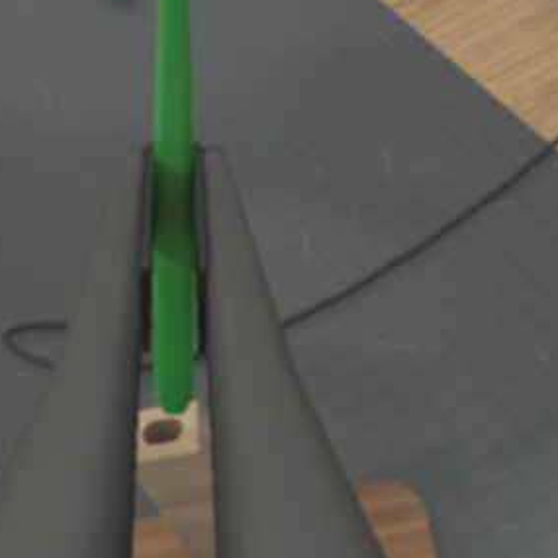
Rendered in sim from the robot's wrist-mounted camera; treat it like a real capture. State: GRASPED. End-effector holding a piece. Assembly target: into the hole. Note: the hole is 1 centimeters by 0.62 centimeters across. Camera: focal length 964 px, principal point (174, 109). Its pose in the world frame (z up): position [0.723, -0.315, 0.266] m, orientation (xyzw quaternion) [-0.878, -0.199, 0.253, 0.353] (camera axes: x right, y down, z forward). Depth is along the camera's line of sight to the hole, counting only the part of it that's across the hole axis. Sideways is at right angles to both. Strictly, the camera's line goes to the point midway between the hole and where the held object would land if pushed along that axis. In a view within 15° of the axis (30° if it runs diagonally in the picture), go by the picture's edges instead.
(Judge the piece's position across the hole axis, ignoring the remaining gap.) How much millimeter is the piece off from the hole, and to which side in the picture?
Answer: 4.5 mm to the right

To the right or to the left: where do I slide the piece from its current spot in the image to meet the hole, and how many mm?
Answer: To the left, 4.5 mm
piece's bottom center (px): (174, 410)
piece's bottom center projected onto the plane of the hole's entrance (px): (189, 437)
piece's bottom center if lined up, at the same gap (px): (146, 404)

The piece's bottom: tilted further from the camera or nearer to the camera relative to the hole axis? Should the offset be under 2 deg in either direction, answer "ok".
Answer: nearer

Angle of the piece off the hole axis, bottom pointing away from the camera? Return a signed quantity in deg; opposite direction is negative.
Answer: -5

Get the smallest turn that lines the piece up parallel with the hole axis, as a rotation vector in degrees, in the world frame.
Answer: [21, -7, 0]

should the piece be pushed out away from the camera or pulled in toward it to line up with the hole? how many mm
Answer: pushed out away from the camera, 5.4 mm

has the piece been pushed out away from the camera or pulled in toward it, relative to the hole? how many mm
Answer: pulled in toward the camera, 5.4 mm

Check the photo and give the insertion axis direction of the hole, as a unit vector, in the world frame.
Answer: [0.00, 0.00, -1.00]

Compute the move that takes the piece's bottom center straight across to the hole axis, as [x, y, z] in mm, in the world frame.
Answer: [-6.9, -1.3, 0.0]
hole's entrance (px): (162, 431)
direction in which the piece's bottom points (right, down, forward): [0.00, 0.89, 0.45]

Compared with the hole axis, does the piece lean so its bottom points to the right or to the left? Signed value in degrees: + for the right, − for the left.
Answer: -22

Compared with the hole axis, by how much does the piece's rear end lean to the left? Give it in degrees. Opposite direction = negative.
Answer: -22
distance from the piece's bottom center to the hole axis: 7.0 mm
